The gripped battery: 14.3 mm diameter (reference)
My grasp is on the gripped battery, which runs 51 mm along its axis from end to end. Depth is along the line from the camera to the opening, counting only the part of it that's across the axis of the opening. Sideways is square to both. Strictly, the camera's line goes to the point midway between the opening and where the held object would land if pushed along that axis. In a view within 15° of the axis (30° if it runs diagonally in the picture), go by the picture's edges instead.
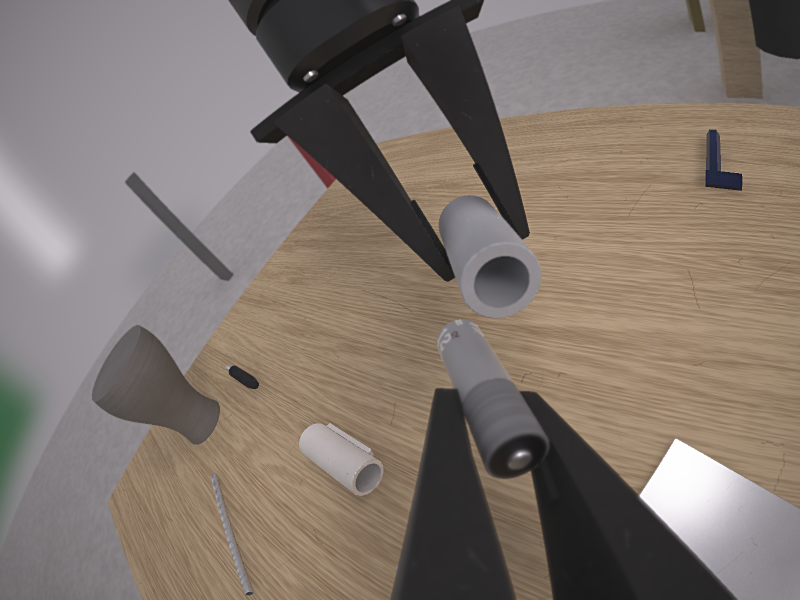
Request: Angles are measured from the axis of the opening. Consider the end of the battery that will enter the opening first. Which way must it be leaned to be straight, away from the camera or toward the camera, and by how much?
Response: Toward the camera, 3°
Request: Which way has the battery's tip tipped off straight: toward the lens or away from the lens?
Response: Away from the lens, by 3°.
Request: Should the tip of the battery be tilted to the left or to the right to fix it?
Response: The tip should be tilted to the right.
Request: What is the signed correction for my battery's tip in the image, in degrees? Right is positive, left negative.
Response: 7°
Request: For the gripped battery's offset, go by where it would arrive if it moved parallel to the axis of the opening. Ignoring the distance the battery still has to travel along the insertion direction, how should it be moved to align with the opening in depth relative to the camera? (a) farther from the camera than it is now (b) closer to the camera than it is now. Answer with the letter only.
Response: b
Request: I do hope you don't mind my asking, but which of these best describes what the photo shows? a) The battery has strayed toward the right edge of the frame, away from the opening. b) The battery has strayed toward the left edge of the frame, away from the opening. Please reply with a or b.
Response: b
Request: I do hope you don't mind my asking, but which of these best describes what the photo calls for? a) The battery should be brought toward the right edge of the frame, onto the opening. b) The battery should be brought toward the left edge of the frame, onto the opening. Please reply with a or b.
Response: a
